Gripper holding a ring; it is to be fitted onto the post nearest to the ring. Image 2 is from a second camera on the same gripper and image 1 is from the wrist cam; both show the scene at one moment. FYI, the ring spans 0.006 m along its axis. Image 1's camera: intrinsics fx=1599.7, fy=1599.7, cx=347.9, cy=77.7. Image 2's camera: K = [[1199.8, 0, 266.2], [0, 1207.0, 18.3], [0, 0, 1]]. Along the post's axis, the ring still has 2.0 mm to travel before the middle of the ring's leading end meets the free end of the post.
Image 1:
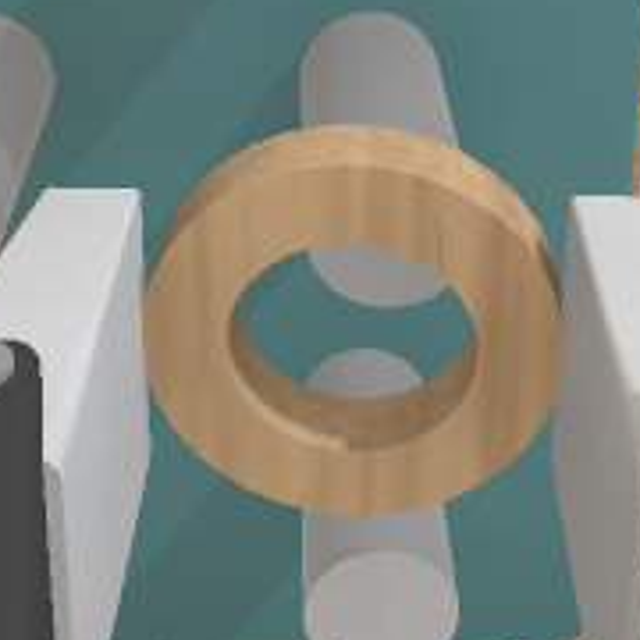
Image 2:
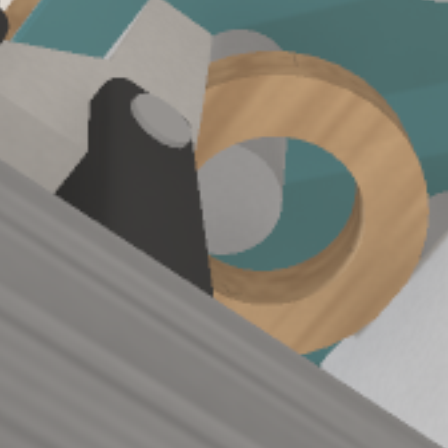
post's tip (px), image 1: (390, 231)
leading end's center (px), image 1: (355, 301)
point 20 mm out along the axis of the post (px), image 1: (411, 382)
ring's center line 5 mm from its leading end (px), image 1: (351, 342)
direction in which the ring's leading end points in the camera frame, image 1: [0.06, -0.44, 0.89]
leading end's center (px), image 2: (266, 191)
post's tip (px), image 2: (218, 199)
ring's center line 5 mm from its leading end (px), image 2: (270, 217)
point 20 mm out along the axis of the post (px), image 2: (197, 317)
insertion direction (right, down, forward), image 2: [0.05, -0.35, 0.94]
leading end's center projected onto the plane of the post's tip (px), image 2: (267, 182)
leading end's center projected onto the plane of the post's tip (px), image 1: (354, 287)
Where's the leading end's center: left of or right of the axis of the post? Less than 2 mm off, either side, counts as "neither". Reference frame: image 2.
right
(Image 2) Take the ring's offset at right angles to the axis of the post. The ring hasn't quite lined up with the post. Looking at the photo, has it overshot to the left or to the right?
It has overshot to the right.
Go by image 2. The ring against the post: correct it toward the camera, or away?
away
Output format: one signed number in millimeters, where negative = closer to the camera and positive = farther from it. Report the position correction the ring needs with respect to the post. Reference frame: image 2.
2.7
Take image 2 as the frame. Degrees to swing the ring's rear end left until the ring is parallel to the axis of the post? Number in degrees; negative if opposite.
+7
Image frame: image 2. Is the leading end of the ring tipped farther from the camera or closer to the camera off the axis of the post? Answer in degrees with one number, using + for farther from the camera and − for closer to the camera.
+2
